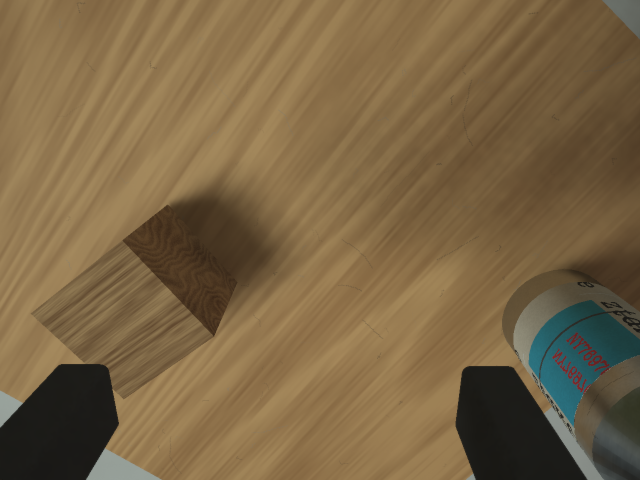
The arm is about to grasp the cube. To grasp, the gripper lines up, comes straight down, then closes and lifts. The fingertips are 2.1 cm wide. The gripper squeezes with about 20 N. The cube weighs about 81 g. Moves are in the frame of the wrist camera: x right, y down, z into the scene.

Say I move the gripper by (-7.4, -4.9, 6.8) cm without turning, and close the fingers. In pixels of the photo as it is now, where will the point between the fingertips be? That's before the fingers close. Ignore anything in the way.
(120, 223)

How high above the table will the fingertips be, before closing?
3.0 cm

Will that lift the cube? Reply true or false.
false

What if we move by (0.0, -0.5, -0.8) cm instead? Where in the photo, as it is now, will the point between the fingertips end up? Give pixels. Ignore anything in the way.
(283, 389)

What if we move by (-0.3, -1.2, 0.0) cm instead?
(274, 354)

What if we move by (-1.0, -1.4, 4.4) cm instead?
(266, 317)
